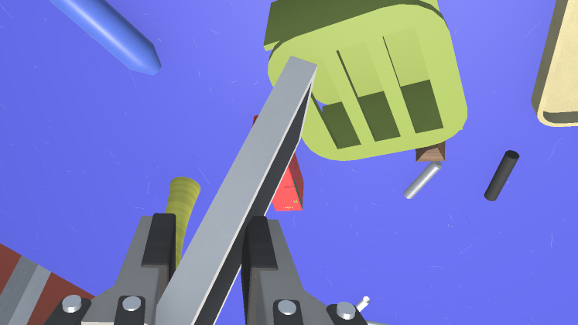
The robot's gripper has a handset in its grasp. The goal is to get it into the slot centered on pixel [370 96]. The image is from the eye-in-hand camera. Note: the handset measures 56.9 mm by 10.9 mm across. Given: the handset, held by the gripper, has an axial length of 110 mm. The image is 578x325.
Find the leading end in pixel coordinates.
(296,101)
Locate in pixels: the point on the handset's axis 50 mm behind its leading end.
(248,199)
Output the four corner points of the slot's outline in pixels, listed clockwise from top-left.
(336,50), (365,41), (400,136), (375,141)
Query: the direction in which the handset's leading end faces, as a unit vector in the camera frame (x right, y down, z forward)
[0.46, -0.77, 0.45]
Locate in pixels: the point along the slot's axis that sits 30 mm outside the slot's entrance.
(375,146)
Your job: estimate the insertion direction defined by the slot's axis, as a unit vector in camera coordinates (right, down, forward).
[0.18, -0.70, 0.69]
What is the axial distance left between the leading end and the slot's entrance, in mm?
10.5 mm
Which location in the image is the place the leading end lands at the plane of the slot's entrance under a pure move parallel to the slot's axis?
(297,85)
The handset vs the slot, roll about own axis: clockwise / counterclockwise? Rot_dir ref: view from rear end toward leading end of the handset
clockwise
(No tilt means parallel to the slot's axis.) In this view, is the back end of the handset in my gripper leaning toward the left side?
Yes
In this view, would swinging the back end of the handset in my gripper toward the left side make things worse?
Yes
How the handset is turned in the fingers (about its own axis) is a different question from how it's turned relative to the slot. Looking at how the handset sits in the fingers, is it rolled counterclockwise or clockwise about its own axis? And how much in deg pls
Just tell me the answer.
counterclockwise, 5°
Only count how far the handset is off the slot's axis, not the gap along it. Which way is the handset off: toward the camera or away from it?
Toward the camera, 7.6 mm.
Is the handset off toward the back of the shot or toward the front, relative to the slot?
Toward the front
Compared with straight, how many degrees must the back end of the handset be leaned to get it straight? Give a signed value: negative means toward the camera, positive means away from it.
-10°
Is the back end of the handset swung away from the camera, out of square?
Yes
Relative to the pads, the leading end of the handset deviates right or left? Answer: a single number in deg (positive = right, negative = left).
26
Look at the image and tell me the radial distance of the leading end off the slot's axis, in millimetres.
32.2 mm
